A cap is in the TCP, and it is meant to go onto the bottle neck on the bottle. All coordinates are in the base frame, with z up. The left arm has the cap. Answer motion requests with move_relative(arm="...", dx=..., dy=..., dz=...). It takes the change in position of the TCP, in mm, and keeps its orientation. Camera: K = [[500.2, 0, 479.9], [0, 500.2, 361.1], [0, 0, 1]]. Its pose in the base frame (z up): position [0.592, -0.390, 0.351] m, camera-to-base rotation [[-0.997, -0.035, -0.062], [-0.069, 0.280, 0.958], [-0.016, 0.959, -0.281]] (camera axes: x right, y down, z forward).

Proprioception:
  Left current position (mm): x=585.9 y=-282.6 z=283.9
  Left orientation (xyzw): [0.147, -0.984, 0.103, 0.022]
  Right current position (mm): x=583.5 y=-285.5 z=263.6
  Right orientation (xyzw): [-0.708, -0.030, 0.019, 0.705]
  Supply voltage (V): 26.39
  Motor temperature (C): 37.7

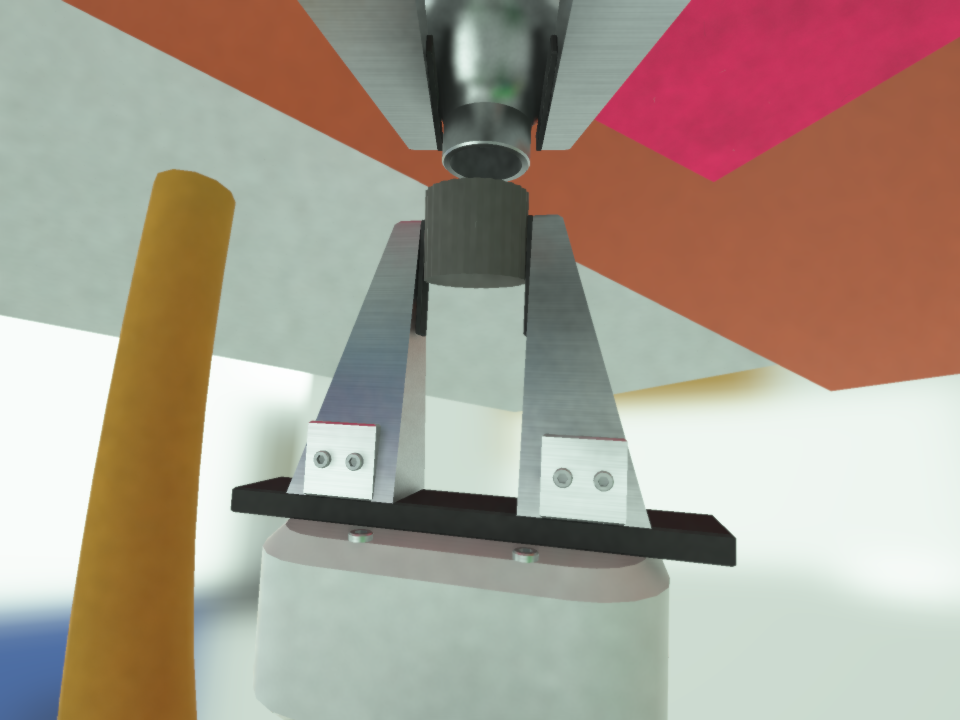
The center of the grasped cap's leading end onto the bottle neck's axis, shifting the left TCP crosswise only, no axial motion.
move_relative(arm="left", dx=-1.5, dy=-4.2, dz=0.9)
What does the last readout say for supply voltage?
26.39 V
